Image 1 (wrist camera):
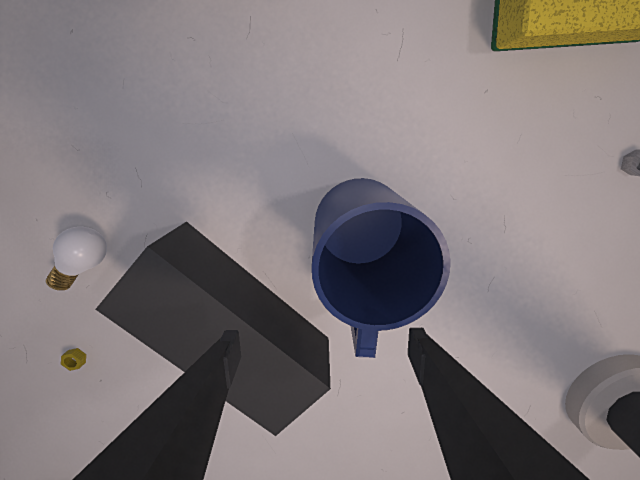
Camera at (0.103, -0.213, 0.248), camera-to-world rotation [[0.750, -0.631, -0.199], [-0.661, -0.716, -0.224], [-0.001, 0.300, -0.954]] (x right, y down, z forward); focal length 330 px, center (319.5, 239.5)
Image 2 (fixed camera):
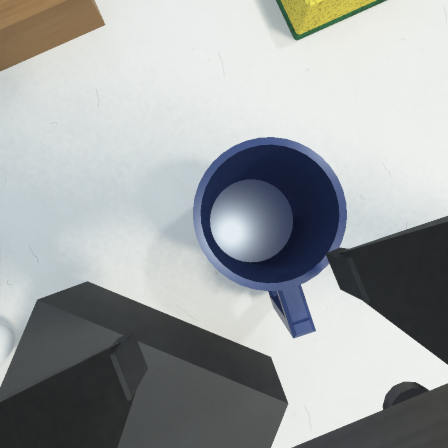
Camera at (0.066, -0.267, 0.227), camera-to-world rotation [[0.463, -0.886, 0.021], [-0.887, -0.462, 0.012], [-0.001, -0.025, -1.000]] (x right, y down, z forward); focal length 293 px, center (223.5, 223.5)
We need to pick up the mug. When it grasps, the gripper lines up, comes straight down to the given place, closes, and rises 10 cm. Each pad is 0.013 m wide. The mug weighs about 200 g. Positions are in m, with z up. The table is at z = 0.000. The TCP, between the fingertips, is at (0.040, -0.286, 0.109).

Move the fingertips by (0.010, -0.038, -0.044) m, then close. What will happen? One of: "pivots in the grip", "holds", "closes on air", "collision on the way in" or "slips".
holds

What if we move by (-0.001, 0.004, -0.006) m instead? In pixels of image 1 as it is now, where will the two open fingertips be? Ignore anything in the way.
(236, 333) and (399, 330)

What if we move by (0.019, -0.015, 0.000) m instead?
(289, 341) and (458, 338)
